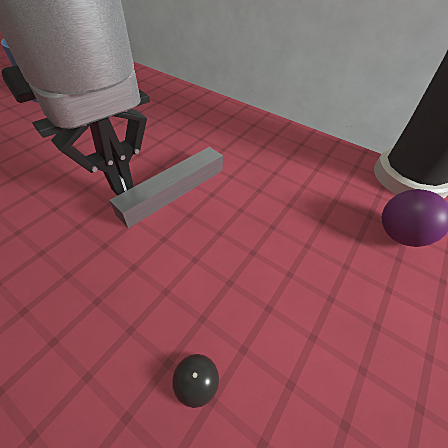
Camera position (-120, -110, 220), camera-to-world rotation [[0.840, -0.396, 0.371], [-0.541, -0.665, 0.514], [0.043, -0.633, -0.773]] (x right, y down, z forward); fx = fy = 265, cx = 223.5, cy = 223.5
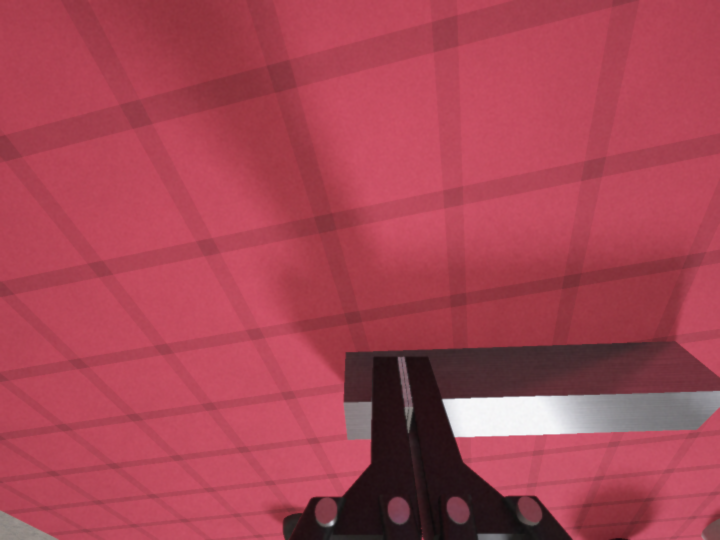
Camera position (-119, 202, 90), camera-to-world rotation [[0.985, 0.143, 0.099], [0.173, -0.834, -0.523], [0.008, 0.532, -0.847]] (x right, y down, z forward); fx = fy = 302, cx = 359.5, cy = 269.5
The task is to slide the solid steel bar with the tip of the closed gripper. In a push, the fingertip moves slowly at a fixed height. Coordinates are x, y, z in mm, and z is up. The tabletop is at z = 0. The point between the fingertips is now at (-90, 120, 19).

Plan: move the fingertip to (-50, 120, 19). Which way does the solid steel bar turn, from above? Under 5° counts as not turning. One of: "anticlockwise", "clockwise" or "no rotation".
no rotation

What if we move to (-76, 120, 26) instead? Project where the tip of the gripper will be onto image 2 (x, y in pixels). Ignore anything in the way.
(443, 391)

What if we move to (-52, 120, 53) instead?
(553, 490)

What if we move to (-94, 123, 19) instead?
(392, 363)

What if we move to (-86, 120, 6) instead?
(406, 346)
